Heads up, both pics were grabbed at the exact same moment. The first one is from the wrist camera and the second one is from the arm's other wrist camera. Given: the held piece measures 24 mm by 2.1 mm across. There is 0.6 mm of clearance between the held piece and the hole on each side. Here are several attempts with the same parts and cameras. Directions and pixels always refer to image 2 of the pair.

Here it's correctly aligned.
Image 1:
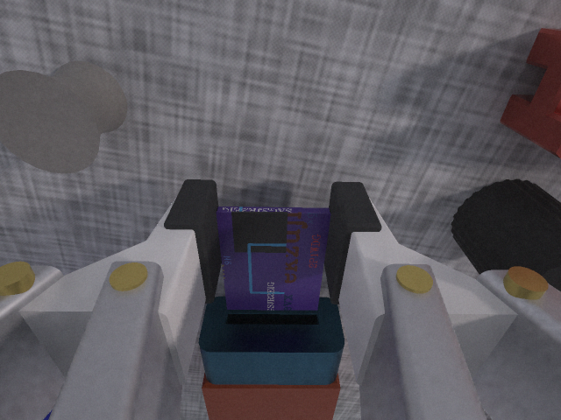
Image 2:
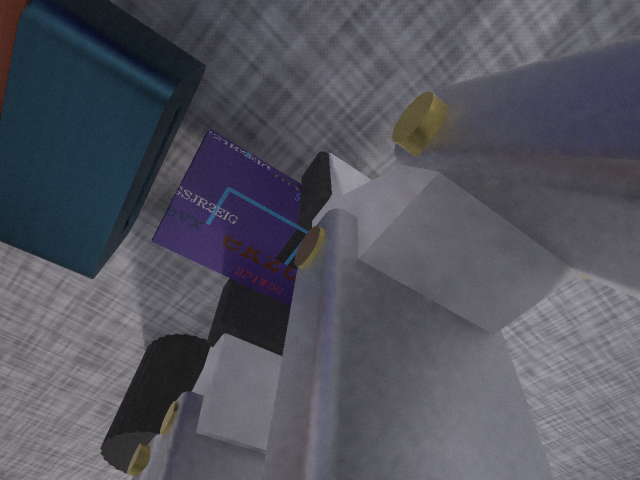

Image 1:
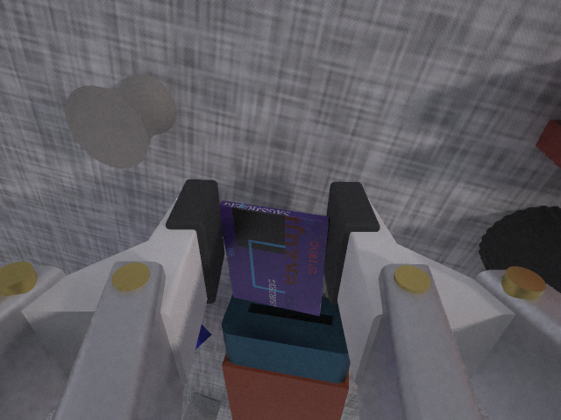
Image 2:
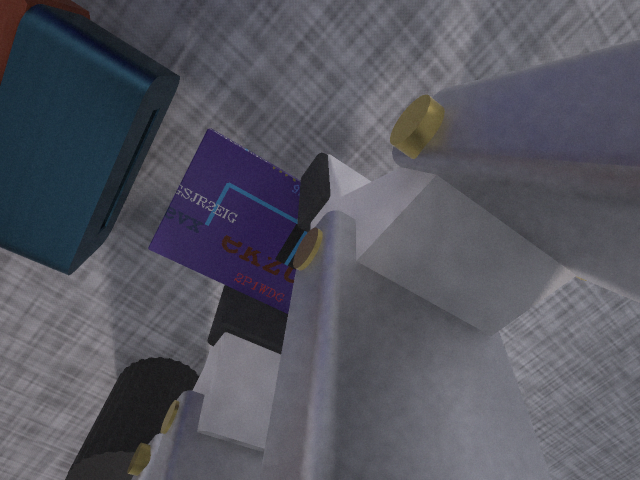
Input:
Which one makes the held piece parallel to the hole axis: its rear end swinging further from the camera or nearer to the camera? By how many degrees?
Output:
further, 1.9°
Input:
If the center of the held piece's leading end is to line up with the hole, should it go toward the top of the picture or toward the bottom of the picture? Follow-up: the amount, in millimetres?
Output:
down, 2 mm
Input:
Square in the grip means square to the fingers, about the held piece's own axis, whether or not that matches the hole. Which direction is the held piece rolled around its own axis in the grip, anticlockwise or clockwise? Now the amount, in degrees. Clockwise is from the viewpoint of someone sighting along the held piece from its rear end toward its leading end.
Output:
clockwise, 15.5°
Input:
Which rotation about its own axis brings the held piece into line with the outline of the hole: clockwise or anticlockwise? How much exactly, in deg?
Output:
anticlockwise, 4.7°
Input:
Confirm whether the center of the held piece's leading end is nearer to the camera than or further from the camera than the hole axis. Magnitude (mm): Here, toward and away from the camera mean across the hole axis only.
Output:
nearer, 5 mm
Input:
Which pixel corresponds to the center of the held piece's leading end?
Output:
(177, 189)
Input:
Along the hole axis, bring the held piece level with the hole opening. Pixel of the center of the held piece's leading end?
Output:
(125, 162)

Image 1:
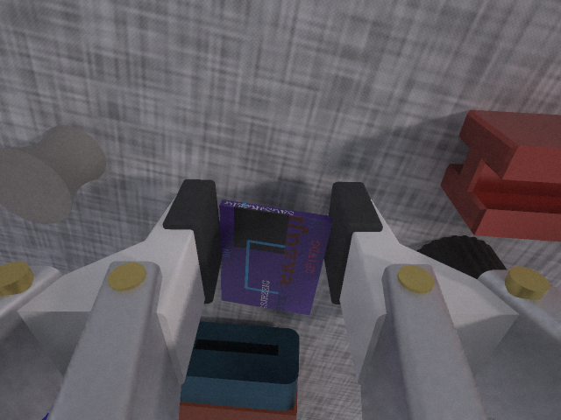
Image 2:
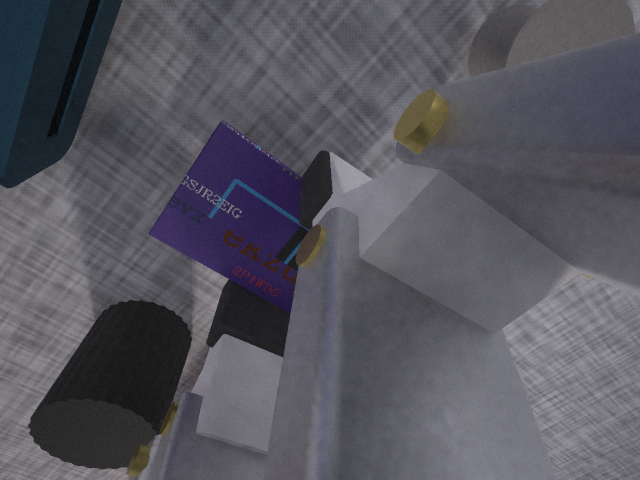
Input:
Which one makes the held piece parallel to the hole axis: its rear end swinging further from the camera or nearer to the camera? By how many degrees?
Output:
nearer, 0.7°
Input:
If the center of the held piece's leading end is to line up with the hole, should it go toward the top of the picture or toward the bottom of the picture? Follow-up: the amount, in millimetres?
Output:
up, 8 mm
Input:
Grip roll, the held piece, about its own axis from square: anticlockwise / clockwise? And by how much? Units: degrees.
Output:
clockwise, 7.8°
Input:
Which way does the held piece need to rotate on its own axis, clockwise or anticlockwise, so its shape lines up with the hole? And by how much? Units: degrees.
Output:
anticlockwise, 3.1°
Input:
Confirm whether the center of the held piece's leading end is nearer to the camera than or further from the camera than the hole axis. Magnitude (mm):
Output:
further, 4 mm
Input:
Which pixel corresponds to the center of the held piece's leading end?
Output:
(183, 179)
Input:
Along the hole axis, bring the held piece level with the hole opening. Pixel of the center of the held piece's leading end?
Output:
(63, 114)

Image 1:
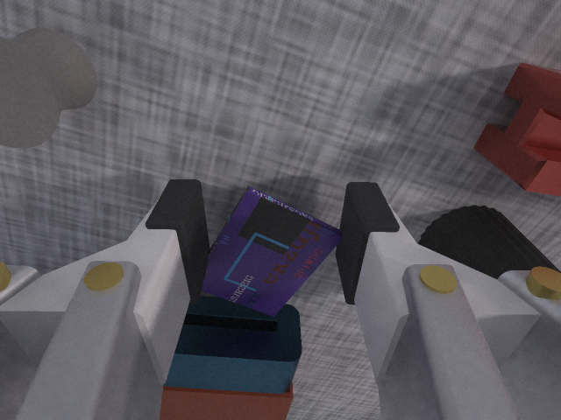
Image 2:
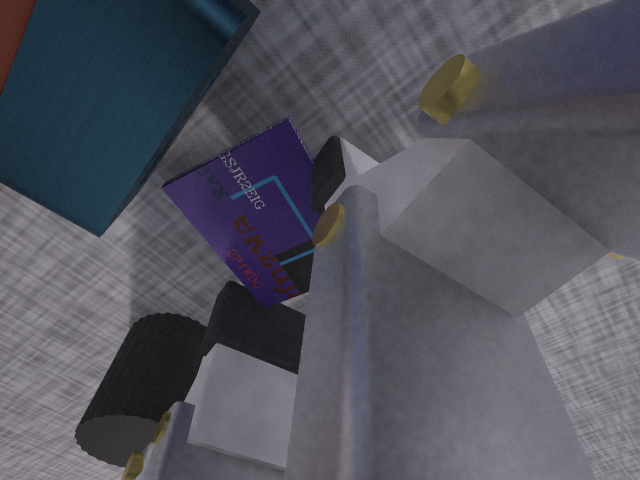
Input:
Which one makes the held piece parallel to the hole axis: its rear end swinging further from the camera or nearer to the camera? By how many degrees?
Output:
nearer, 10.0°
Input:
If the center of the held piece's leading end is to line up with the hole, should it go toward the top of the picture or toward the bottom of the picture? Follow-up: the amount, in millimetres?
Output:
down, 1 mm
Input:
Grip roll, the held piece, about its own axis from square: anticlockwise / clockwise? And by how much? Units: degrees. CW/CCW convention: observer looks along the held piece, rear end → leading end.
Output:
anticlockwise, 0.2°
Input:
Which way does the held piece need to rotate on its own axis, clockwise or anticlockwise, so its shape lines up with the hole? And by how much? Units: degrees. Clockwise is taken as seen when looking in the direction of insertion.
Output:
0.0°
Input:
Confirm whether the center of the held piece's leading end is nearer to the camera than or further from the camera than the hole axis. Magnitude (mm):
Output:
further, 2 mm
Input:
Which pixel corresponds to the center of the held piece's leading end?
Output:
(222, 152)
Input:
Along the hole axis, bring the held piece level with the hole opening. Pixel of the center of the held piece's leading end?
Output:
(183, 123)

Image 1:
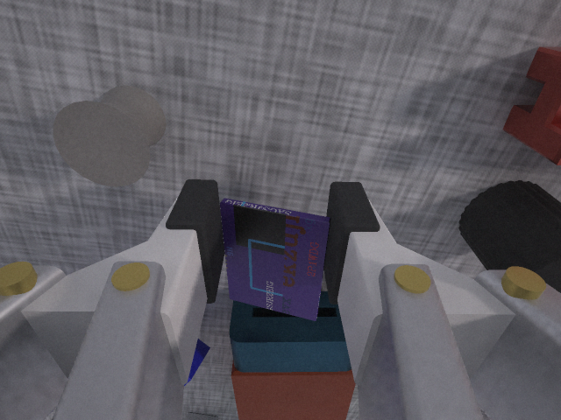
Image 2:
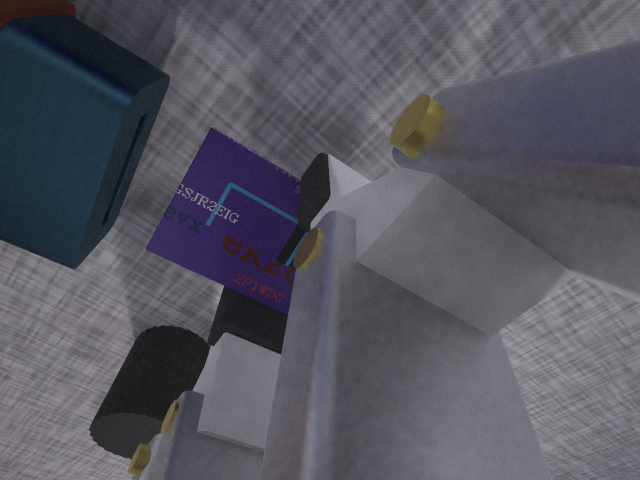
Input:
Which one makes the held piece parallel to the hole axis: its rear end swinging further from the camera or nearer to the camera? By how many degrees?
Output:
nearer, 1.4°
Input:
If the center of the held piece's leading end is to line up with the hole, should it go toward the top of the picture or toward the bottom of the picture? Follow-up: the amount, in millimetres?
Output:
down, 2 mm
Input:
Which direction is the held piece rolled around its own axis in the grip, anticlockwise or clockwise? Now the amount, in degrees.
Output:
clockwise, 16.8°
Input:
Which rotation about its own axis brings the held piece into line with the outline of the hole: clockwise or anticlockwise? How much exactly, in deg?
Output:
anticlockwise, 16.8°
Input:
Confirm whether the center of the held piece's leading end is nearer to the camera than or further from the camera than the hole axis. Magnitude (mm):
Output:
nearer, 9 mm
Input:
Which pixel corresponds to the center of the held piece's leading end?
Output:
(177, 189)
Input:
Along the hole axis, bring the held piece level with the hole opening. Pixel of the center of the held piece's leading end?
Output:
(118, 158)

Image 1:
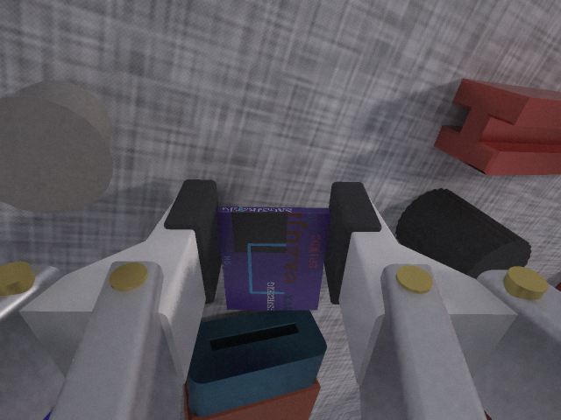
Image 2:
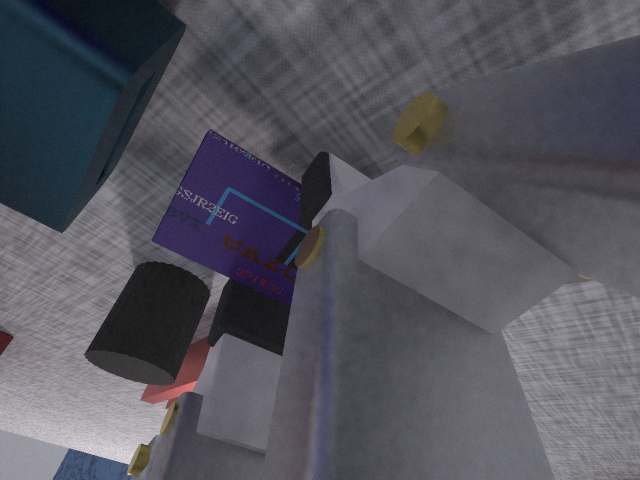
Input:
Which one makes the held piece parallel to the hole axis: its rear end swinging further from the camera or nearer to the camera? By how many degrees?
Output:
further, 6.0°
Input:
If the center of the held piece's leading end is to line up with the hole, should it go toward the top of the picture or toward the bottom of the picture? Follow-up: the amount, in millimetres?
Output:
up, 2 mm
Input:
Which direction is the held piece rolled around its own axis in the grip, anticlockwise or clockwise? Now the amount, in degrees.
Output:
0.0°
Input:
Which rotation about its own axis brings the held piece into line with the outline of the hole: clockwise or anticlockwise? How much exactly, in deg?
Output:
anticlockwise, 18.3°
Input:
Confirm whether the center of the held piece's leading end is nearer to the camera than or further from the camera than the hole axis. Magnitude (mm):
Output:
further, 3 mm
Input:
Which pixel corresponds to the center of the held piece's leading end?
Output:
(177, 189)
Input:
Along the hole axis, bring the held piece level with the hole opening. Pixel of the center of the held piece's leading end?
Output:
(115, 150)
